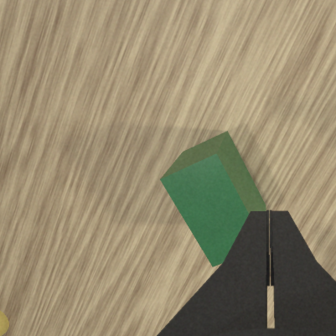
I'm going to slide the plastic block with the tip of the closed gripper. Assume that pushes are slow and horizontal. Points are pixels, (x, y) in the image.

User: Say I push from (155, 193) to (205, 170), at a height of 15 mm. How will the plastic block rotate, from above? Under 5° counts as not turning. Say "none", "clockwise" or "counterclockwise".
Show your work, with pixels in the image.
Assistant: In the image, it goes mostly right.
The center of mass is at (220, 194). Projected to the push's height, it's at (223, 186).
The push's line passes above the center of mass.
Pushing right, above the center of mass, turns it clockwise.
Answer: clockwise
